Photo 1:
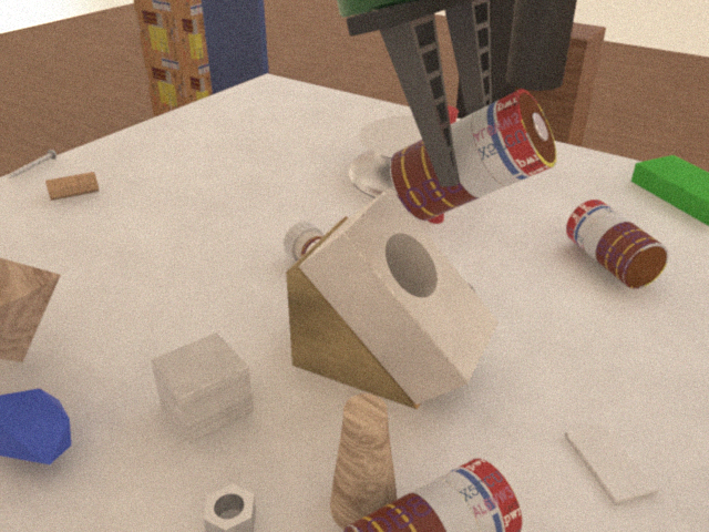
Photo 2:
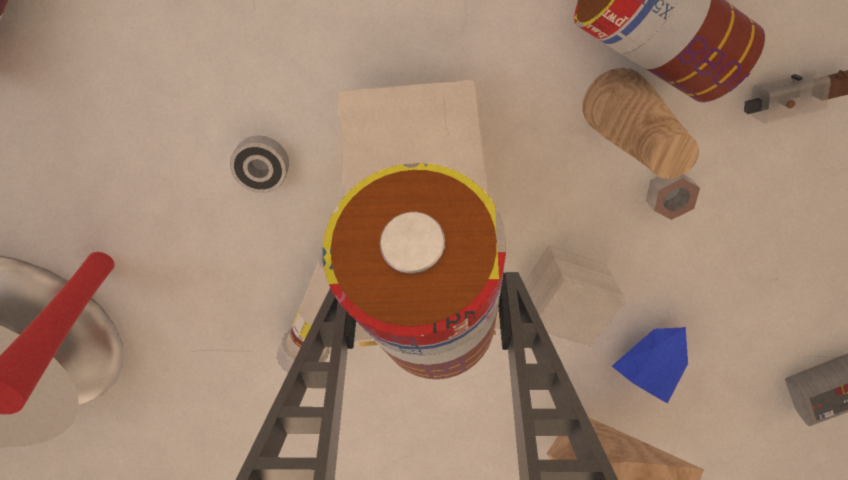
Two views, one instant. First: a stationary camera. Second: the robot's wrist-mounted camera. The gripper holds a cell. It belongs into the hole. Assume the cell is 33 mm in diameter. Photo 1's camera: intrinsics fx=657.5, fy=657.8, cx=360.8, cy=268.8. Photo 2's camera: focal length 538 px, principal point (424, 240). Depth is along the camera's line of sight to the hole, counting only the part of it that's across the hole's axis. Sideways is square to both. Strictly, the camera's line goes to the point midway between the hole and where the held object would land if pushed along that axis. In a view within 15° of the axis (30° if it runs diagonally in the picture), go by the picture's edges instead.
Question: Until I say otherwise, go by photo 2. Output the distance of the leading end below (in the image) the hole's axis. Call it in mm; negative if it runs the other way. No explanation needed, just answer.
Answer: 30.6
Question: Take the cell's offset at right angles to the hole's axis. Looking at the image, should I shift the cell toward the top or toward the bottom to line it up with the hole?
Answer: Shift it toward the top of the image.
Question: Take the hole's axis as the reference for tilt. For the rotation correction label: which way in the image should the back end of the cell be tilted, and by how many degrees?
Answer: Right, 4.8°
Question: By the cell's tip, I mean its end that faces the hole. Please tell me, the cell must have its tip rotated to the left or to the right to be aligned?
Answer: To the left.
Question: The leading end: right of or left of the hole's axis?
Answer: Right
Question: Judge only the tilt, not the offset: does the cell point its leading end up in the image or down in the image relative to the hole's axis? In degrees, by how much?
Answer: Down, 10.1°
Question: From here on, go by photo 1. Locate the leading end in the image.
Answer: (411, 186)
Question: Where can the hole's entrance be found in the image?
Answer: (412, 265)
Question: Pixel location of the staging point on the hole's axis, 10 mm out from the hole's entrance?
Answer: (426, 256)
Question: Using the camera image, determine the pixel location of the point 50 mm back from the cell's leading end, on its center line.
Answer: (512, 139)
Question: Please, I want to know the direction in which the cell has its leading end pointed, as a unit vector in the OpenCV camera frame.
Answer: [-0.77, 0.30, 0.56]
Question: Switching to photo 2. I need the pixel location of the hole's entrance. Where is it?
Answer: (423, 234)
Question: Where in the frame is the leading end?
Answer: (436, 319)
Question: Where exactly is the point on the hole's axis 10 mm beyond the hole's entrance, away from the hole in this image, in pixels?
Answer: (423, 228)
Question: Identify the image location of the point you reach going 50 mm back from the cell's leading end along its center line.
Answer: (418, 263)
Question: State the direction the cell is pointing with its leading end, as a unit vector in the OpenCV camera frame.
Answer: [0.09, 0.36, 0.93]
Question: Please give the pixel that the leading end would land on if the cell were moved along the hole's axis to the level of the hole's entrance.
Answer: (435, 323)
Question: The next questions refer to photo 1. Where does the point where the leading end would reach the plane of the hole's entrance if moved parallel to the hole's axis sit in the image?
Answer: (370, 216)
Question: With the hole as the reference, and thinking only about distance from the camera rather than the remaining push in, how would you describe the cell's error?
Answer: Closer to the camera than the target
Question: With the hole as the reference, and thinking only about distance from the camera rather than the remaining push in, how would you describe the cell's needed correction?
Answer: Further from the camera
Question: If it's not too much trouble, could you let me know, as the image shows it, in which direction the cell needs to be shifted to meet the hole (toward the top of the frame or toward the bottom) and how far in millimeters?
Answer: Toward the bottom of the frame, 30.2 mm
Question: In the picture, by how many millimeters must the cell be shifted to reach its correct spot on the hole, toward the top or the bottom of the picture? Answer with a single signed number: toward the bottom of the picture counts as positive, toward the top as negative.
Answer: +30.2 mm
